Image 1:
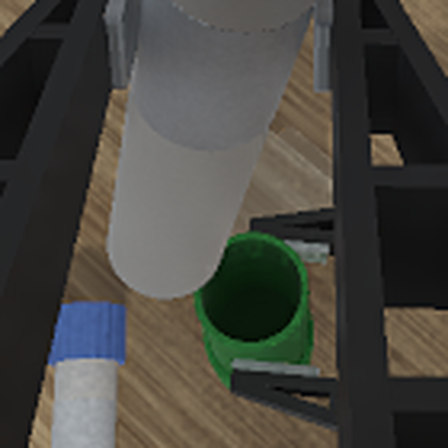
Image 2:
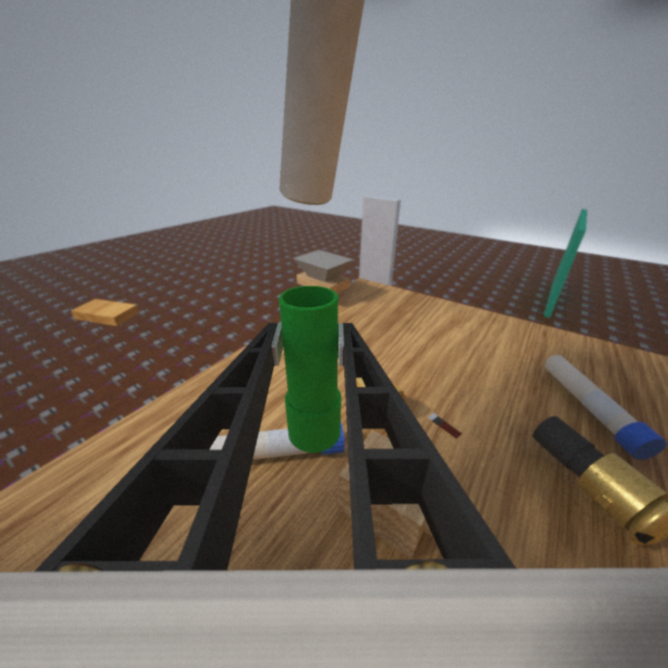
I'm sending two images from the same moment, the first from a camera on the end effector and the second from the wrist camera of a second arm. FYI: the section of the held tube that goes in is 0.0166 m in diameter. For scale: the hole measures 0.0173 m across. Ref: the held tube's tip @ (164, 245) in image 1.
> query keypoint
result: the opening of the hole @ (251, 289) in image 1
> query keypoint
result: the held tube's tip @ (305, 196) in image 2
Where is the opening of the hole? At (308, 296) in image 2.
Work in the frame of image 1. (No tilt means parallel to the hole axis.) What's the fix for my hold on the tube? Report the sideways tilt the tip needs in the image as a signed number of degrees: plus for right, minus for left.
11.1°
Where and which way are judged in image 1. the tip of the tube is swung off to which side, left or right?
left
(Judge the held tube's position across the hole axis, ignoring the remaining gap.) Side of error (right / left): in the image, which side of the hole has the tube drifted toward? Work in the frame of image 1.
Left
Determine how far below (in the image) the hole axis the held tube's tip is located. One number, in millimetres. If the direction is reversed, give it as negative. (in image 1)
-0.5
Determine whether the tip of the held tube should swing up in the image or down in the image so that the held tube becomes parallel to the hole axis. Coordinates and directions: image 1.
up
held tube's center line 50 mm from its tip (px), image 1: (210, 69)
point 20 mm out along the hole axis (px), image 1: (246, 263)
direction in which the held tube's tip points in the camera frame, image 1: [-0.21, 0.56, 0.80]
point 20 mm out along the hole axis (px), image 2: (306, 235)
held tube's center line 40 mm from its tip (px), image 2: (325, 22)
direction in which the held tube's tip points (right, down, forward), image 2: [-0.17, 0.75, 0.64]
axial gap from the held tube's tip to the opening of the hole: 29.4 mm
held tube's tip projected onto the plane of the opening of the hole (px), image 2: (309, 283)
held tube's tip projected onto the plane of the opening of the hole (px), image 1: (183, 286)
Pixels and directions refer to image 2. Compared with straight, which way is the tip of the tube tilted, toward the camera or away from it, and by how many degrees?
Away from the camera, 11.1°
